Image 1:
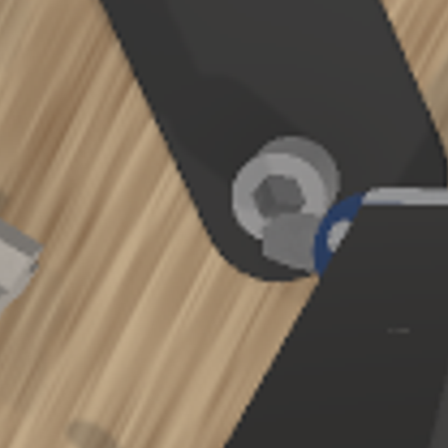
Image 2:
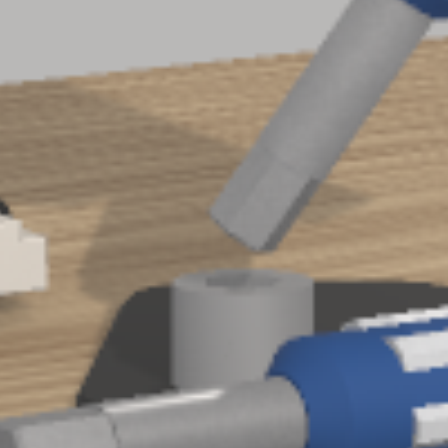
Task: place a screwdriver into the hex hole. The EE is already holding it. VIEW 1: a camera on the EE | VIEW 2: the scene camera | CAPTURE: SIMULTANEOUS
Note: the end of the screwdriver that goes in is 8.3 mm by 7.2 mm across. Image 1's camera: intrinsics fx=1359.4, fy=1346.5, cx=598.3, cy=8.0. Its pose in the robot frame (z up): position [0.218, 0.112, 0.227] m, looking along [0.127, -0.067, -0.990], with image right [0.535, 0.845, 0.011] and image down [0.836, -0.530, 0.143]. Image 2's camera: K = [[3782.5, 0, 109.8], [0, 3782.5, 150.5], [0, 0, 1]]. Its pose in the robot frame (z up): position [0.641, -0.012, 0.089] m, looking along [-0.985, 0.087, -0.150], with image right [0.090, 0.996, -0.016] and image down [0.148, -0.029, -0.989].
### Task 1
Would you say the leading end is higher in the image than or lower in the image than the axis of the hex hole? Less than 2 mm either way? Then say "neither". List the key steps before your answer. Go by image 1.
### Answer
Leading end at [283, 238], hex hole at [279, 198]
Gap along the axis ≈ 5.9 mm
Pushed straight in, it lands at [291, 227]
Its miss has a component of 28.8 px toward the bottom of the picture
Scale that way ≈ 5.93 px/mm
Offset = 28.8 / 5.93 = 4.9 mm
Final answer: lower
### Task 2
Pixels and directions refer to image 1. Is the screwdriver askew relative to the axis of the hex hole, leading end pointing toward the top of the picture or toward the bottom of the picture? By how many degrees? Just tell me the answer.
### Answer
down, 13°
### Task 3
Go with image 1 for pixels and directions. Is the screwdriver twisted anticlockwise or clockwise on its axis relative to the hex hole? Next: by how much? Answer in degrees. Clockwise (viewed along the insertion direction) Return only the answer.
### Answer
clockwise, 21°
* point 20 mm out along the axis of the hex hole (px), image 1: [248, 236]
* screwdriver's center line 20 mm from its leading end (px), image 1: [329, 244]
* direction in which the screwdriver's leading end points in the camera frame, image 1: [-0.53, 0.10, 0.84]
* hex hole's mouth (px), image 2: [242, 281]
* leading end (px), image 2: [238, 235]
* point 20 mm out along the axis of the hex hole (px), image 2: [240, 96]
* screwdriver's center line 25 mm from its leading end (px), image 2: [371, 41]
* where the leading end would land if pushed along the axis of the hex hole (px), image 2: [238, 290]
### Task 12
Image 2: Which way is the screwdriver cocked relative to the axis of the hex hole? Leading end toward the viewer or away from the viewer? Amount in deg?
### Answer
away, 2°
